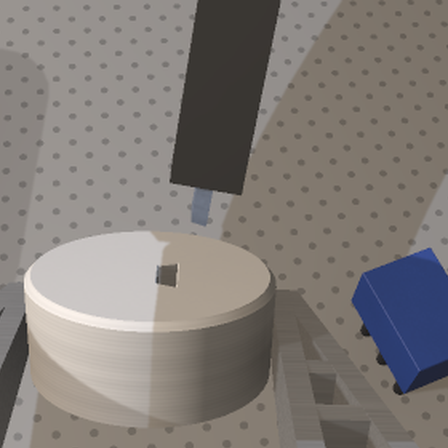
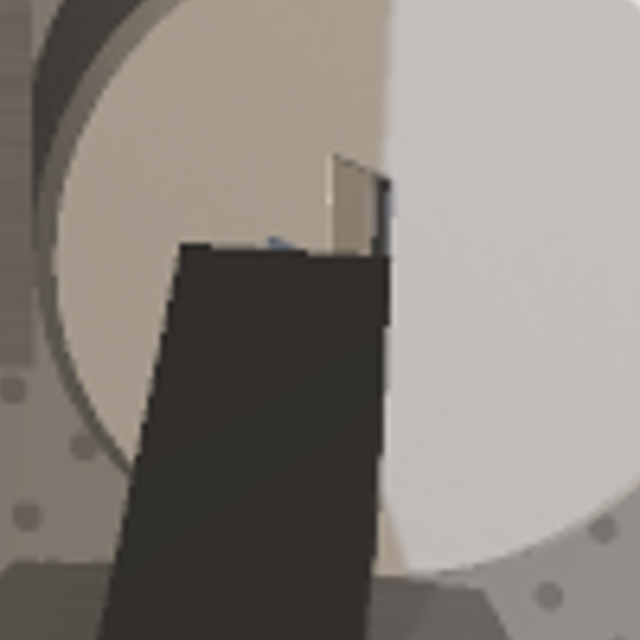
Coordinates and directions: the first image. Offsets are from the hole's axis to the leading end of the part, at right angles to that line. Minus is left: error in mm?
4 mm

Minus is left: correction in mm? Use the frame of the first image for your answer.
-4 mm

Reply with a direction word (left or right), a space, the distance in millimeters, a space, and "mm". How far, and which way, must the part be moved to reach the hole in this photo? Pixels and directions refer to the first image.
left 4 mm

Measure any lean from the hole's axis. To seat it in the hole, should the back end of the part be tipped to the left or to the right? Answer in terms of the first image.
left

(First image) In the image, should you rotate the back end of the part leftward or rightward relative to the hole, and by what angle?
Leftward, 8°
